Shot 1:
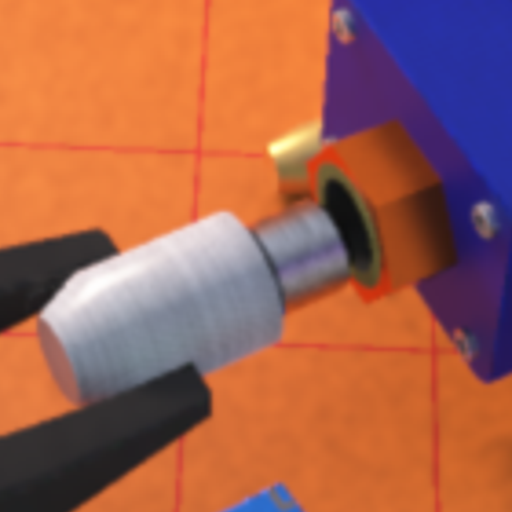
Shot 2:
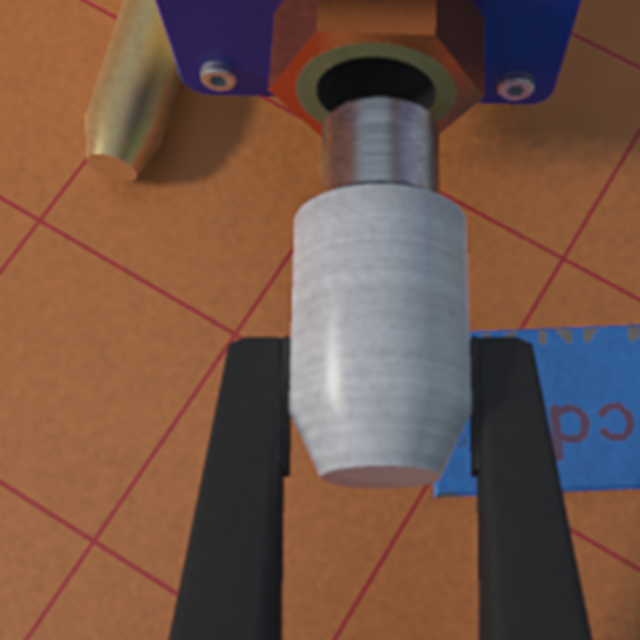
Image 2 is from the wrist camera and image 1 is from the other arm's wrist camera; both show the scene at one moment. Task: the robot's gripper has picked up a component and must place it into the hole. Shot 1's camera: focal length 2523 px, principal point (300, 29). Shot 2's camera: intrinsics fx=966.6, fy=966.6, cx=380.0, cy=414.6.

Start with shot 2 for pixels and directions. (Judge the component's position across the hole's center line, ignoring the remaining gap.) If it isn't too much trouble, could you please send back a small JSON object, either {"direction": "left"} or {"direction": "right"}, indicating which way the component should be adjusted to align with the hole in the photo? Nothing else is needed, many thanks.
{"direction": "left"}
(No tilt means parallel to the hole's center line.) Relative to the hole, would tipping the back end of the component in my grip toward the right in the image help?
No
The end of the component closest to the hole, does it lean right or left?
It leans left.
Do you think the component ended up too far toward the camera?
No
